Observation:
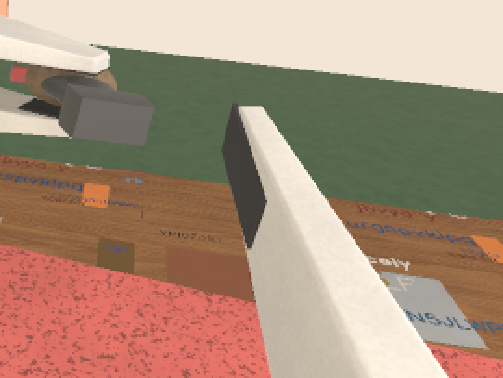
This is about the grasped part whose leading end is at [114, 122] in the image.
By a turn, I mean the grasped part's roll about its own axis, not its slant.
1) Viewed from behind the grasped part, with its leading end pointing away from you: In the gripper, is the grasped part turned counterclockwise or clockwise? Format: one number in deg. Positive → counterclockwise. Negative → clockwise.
+8
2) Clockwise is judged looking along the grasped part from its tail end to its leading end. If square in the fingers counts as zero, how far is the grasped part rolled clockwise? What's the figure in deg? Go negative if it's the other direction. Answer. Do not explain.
-8
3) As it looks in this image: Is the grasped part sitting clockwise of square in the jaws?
yes
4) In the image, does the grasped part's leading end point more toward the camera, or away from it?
toward
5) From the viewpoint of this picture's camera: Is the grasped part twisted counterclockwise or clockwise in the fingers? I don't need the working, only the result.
clockwise
